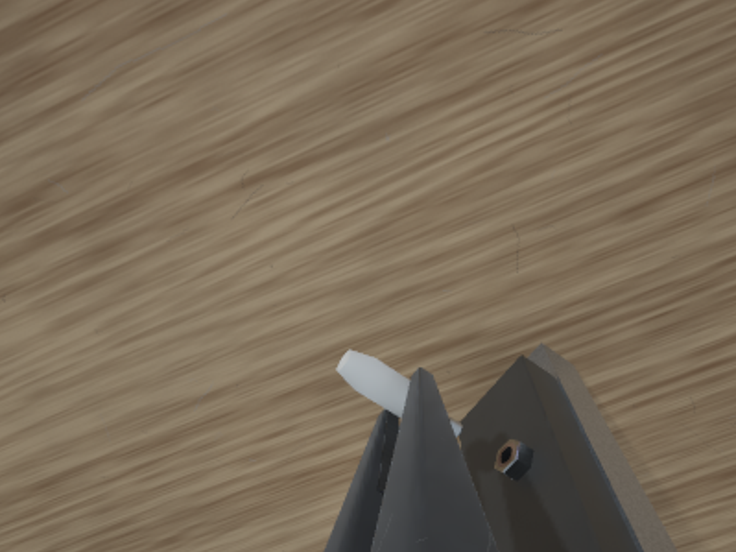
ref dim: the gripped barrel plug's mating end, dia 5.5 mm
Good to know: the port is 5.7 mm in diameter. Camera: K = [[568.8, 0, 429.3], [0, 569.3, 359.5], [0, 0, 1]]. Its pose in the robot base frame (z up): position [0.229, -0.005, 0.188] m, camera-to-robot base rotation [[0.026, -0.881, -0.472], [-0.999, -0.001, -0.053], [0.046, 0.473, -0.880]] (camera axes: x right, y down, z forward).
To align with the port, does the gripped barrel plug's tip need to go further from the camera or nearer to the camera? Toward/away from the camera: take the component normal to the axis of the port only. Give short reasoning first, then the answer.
Tip at [457, 432], port at [506, 454]
Gap along the axis ≈ 20.0 mm
Pushed straight in, it lands at [508, 463]
Its miss has a component of 6.3 px nearer to the camera
Scale that way ≈ 1.65 px/mm
Offset = 6.3 / 1.65 = 3.8 mm
So: further
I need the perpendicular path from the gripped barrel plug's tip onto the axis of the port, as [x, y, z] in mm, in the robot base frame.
[-0.1, 0.1, -4.2]
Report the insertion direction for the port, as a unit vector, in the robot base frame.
[-0.58, -0.81, 0.00]
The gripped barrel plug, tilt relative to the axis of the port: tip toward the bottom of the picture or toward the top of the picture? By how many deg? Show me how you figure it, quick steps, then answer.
Tip at [457, 432]
30 mm back along its center line: [375, 380]
If it were straight, that would be at [373, 381]
The difference has a component of 1.9 px toward the top of the picture
At about 3.6 px/mm, that's 1.9 / 3.6 = 0.5 mm
Its rear end leans asin(0.5 / 30) = 1° that way, so its tip points toward the bottom of the picture
So: down, 1°
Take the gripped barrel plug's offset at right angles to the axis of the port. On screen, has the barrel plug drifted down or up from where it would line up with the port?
Down
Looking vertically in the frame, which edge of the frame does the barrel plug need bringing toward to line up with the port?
The top edge
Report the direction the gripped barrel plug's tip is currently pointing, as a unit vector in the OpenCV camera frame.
[0.78, 0.52, 0.35]
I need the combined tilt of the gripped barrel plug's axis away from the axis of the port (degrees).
2°
